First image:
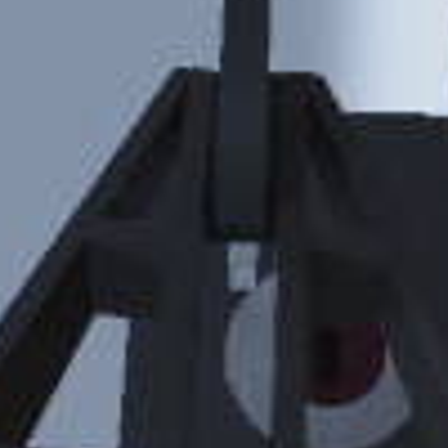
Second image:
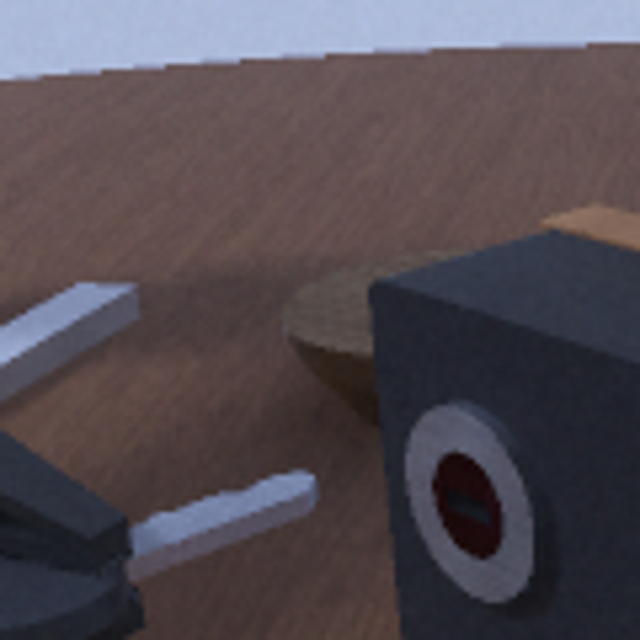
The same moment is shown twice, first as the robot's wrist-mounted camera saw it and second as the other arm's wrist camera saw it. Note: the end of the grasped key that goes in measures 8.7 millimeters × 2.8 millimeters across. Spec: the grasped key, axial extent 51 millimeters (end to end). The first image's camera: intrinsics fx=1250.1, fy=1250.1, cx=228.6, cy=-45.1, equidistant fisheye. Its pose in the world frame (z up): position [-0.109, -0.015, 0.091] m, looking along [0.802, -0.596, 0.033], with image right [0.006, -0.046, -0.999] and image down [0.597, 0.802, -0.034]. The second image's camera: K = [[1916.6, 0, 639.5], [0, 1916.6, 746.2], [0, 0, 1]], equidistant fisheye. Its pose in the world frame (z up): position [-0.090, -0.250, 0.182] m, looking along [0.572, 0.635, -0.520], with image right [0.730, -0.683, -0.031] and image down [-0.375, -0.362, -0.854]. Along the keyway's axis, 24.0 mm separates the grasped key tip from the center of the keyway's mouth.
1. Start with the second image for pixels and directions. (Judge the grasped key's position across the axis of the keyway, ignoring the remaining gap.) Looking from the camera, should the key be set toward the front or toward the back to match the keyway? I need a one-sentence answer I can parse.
It should be set toward the back.
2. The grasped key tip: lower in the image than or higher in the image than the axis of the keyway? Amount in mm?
10 mm higher
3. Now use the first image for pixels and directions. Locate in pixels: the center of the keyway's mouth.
(329, 353)
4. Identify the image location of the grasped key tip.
(243, 276)
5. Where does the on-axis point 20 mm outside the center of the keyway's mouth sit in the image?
(340, 298)
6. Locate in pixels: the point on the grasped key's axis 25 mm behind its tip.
(244, 177)
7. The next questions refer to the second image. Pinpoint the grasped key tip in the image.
(310, 484)
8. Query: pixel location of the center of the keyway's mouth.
(467, 505)
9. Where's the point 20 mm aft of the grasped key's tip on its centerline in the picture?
(168, 538)
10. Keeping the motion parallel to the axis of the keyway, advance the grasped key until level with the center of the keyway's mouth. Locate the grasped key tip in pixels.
(465, 427)
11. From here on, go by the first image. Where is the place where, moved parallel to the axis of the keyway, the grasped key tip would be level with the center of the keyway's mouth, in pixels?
(242, 344)
